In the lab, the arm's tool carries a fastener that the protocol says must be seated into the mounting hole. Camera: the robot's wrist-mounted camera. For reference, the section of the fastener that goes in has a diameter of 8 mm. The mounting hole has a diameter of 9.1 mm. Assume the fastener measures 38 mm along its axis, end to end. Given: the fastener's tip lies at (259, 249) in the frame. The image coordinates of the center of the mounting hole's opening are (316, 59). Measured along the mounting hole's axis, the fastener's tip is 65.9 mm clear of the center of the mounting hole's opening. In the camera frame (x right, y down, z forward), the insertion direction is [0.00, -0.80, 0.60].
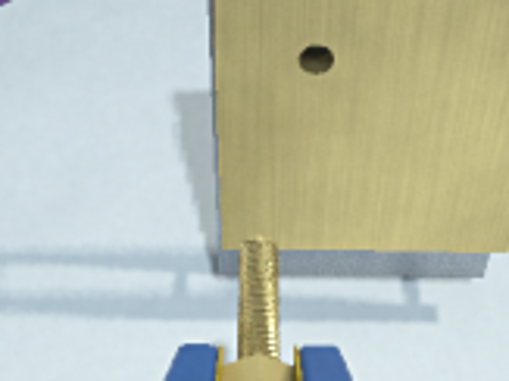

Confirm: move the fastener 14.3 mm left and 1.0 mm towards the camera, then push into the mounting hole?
Not yet. That move goes the wrong way. Shift the fastener 14.3 mm right and 1.0 mm towards the camera. Then guide it straight in.
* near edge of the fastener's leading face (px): (258, 235)
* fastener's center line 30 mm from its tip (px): (258, 370)
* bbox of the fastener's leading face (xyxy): [240, 235, 278, 262]
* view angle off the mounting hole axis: 34 degrees
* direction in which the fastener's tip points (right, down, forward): [0.00, -0.80, 0.60]
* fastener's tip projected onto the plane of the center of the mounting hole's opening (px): (260, 64)
